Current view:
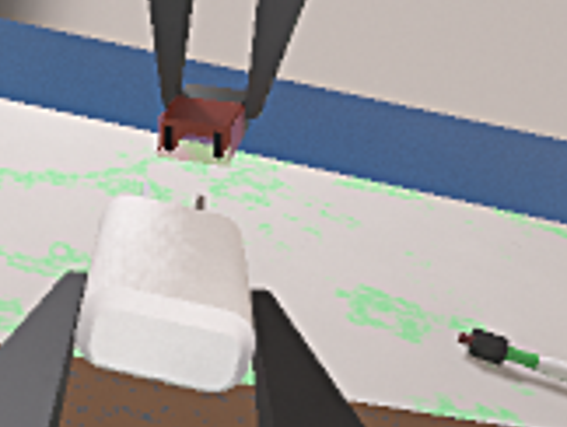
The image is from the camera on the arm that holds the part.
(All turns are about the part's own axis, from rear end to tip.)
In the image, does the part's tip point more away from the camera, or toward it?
Away
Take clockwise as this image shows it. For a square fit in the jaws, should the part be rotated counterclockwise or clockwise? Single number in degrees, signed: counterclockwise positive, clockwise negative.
8
